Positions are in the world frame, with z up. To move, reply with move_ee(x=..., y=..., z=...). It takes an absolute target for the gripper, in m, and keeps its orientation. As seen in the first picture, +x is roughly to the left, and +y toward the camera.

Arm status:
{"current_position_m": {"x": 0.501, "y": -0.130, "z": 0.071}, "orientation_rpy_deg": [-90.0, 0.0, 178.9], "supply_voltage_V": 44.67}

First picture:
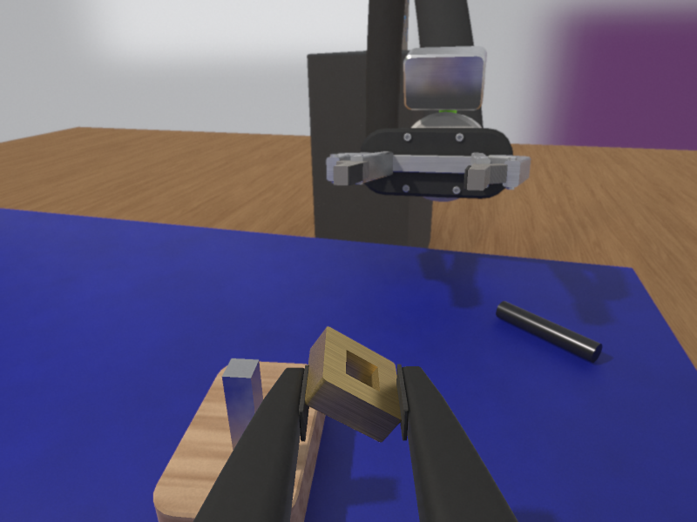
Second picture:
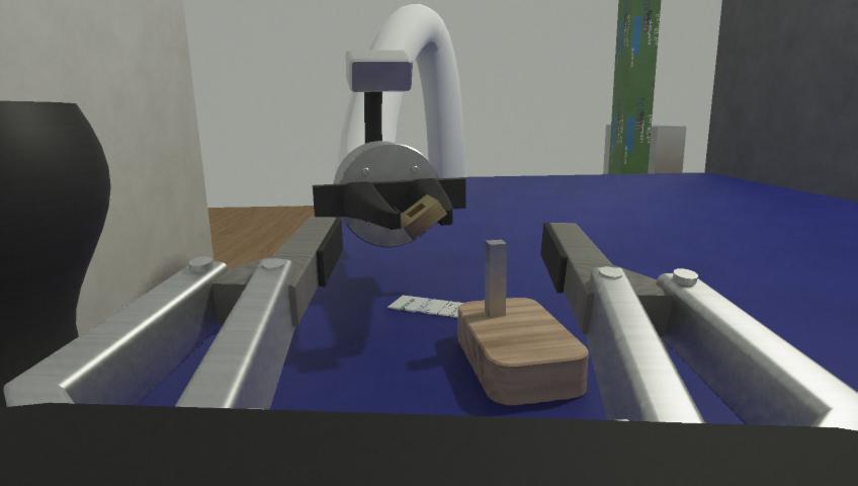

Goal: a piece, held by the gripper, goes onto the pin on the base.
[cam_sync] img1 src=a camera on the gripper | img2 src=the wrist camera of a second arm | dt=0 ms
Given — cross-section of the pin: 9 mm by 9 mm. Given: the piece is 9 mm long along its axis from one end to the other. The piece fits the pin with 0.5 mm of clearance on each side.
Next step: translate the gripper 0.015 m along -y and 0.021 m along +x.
move_ee(x=0.522, y=-0.145, z=0.071)

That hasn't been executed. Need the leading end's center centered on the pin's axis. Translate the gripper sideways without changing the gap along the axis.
move_ee(x=0.533, y=-0.153, z=0.071)
